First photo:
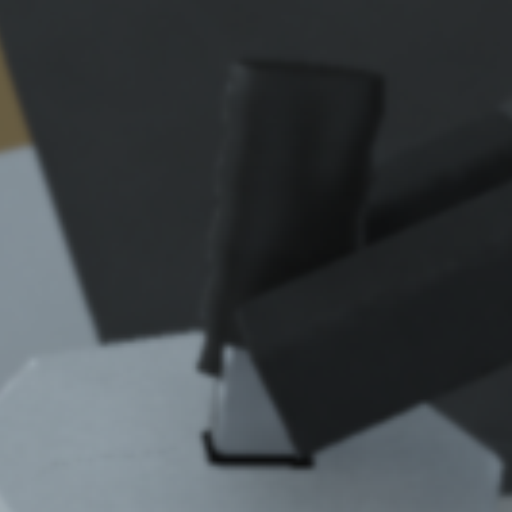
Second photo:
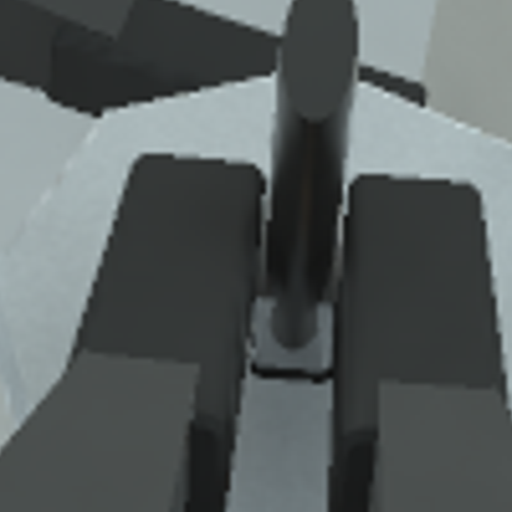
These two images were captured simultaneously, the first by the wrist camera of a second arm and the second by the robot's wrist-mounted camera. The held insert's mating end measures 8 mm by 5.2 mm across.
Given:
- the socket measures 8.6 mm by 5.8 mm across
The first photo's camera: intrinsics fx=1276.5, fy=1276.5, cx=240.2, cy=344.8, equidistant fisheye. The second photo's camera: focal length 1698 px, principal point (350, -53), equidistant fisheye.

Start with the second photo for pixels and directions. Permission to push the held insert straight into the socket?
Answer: Yes. It's lined up and straight, so slide it straight in.
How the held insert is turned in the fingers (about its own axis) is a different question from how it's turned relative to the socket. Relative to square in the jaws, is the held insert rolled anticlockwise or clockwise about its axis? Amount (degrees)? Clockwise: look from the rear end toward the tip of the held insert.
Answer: 0°
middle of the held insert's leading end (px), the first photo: (261, 438)
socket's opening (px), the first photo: (257, 449)
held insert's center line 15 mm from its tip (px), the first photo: (285, 259)
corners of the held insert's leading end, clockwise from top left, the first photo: (207, 420), (305, 423), (317, 456), (214, 453)
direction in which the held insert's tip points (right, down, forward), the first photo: [-0.11, 0.90, 0.42]
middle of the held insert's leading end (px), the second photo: (293, 320)
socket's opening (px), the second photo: (295, 326)
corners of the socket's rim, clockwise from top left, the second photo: (258, 270), (341, 277), (333, 384), (247, 376)
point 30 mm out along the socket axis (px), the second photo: (321, 46)
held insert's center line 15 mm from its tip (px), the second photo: (305, 195)
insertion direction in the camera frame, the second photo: [-0.07, 0.69, 0.72]
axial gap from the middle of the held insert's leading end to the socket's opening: 1.0 mm
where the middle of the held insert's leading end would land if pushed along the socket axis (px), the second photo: (293, 328)
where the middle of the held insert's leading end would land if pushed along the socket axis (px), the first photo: (259, 449)
